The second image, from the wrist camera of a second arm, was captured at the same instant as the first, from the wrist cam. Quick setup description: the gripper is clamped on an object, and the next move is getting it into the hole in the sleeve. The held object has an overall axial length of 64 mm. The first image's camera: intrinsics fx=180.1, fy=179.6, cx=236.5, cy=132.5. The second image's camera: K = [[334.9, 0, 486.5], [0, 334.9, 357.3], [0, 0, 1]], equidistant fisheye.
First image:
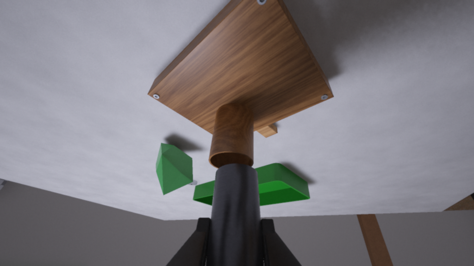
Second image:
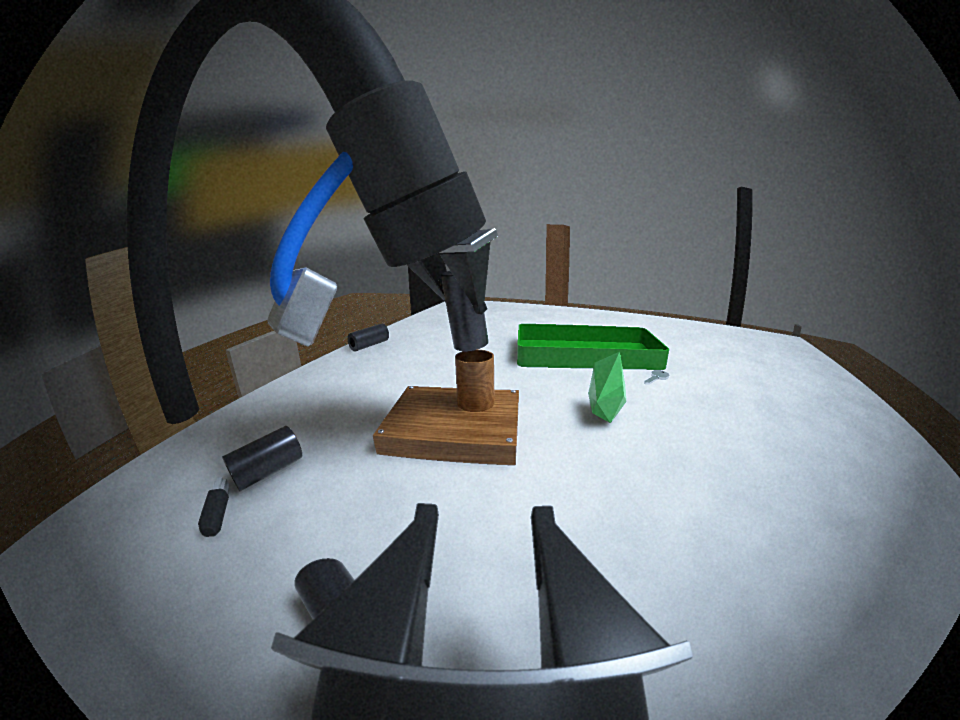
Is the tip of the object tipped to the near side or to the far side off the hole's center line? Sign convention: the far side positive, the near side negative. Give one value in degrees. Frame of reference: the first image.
7

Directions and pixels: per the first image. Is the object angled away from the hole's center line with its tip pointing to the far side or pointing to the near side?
far side

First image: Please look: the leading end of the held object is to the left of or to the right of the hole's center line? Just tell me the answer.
right

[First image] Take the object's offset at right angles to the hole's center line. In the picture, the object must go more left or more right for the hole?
More left

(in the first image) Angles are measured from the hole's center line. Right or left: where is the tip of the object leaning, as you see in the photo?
left
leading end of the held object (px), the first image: (236, 174)
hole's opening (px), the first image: (231, 162)
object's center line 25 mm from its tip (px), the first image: (235, 210)
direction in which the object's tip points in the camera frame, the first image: [0.02, -0.74, 0.67]
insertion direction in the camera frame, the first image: [0.06, -0.82, 0.57]
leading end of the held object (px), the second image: (471, 344)
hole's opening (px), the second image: (474, 355)
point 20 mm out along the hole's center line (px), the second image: (473, 333)
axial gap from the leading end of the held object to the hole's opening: 9 mm
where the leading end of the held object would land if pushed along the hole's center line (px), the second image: (471, 354)
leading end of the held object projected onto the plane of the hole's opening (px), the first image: (237, 163)

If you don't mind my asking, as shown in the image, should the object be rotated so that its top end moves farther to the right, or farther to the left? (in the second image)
Its top end should move 7° farther to the right.

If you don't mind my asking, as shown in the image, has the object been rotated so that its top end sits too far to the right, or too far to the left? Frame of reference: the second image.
Its top end sits 7° too far to the left.

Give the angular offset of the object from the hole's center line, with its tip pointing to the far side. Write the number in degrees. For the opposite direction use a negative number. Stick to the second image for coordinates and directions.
3

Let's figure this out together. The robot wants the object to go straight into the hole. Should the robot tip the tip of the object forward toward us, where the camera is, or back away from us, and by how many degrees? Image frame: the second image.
Forward toward us, 3 degrees.
